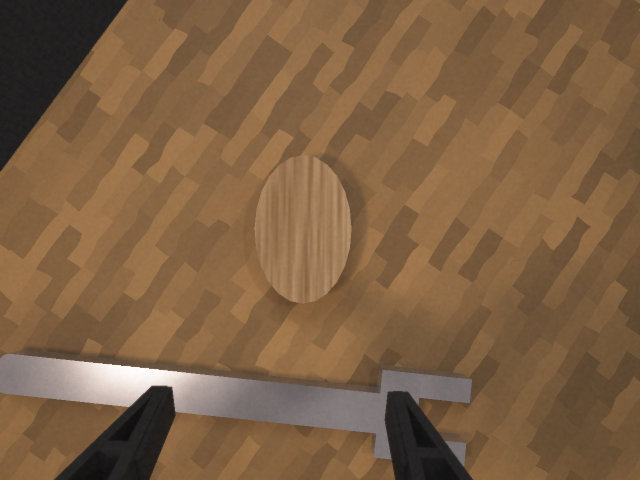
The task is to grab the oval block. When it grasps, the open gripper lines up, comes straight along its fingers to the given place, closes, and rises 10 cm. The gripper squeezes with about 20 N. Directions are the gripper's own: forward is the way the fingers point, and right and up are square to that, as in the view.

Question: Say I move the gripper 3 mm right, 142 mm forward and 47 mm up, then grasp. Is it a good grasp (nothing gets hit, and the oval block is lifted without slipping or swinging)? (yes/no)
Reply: no
